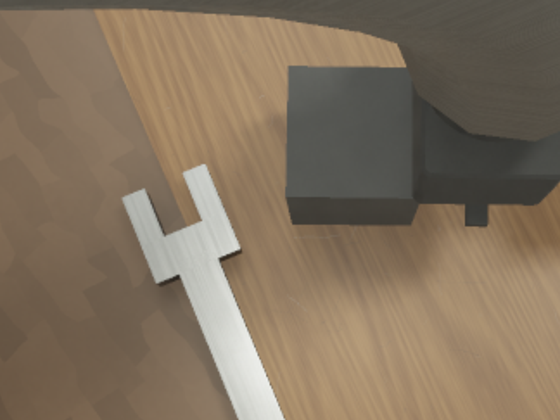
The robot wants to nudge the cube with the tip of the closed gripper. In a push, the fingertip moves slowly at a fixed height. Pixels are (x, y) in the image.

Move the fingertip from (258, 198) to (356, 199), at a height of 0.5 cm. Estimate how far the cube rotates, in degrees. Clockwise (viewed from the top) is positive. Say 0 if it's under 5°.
-31

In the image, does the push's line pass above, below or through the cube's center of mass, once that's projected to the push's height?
Below it

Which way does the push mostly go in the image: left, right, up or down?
right
